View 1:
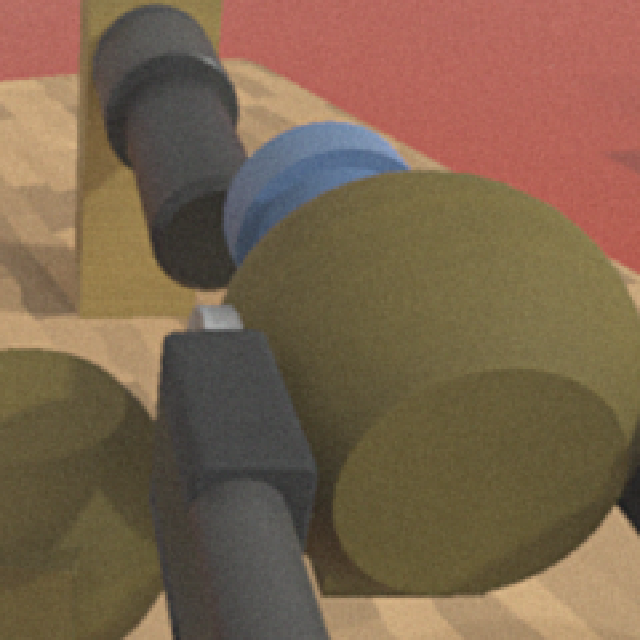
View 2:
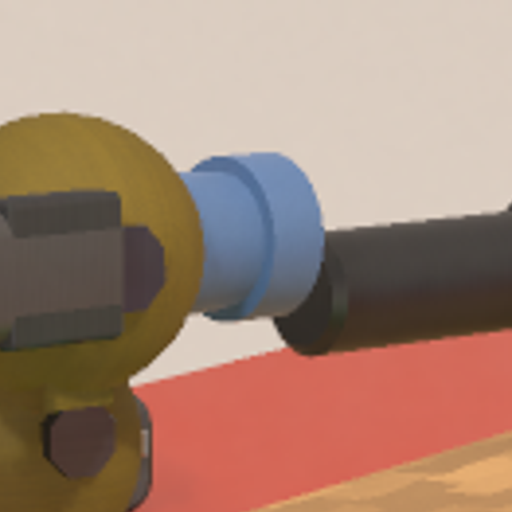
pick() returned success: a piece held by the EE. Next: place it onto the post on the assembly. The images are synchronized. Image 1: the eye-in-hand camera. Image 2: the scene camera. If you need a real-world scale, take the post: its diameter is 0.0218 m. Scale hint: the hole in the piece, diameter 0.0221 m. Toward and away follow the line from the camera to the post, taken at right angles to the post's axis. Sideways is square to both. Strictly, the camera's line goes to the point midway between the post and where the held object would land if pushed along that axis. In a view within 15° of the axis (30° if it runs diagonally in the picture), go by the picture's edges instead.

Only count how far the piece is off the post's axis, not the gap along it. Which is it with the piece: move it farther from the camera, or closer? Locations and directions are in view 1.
Move it farther from the camera, 5.8 mm.

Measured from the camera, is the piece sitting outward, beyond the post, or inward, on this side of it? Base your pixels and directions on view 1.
Inward

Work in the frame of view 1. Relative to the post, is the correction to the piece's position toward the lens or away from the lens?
Away from the lens

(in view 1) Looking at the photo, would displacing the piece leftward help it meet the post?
Yes

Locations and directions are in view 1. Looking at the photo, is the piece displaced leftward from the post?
No

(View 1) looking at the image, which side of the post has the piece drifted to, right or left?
right
